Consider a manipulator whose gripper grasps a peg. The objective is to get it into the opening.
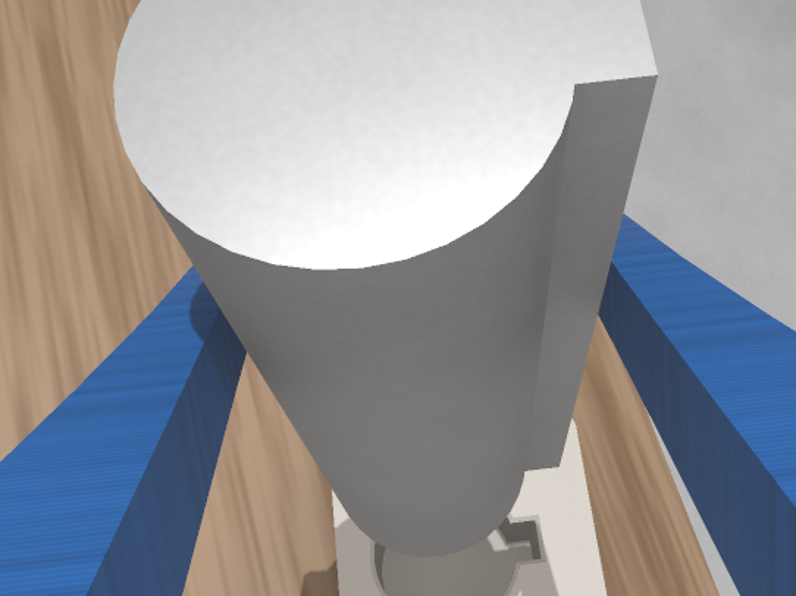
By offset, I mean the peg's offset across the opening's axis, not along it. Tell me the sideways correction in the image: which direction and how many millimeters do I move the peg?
Right, 1.3 mm
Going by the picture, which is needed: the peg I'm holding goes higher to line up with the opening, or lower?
lower
